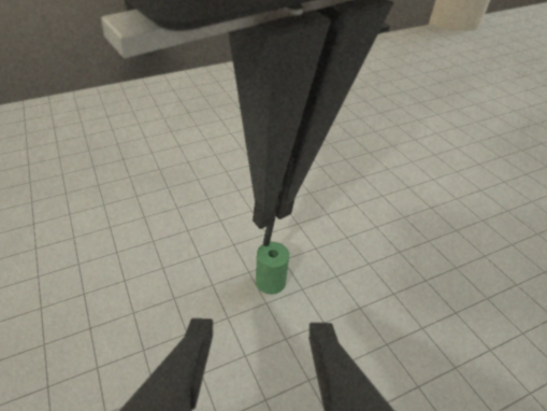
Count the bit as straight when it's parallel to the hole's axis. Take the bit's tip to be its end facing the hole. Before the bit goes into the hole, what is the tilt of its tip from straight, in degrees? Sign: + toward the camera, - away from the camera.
-6°
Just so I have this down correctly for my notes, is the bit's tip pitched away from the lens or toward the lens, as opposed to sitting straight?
Away
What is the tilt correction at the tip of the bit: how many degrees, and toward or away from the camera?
6° toward the camera
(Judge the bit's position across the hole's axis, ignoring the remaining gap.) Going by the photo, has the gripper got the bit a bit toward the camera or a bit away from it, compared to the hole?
A bit away from the camera, 6 mm.
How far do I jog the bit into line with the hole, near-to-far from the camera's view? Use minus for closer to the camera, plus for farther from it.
-6 mm
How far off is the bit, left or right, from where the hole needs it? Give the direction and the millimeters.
4 mm left
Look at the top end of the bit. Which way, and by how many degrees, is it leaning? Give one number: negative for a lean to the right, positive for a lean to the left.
-5°
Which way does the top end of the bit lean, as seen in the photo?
Right
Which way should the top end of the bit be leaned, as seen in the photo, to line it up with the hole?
Left
